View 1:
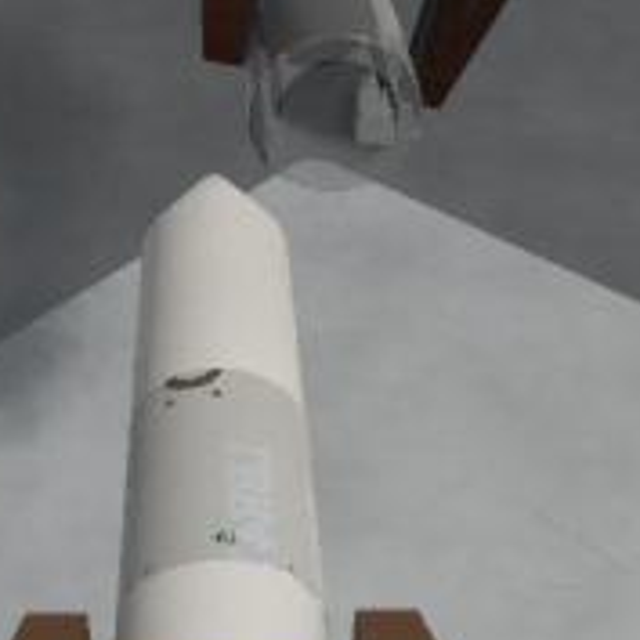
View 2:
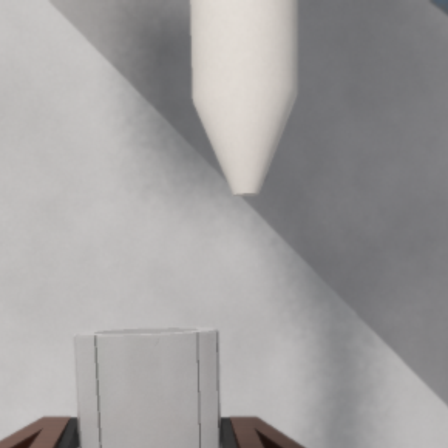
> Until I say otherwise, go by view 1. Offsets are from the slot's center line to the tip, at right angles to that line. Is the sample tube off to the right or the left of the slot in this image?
The left
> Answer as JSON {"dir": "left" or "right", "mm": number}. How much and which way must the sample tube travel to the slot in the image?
{"dir": "right", "mm": 17}
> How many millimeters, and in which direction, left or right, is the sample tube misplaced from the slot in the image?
17 mm, left
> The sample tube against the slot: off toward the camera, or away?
toward the camera
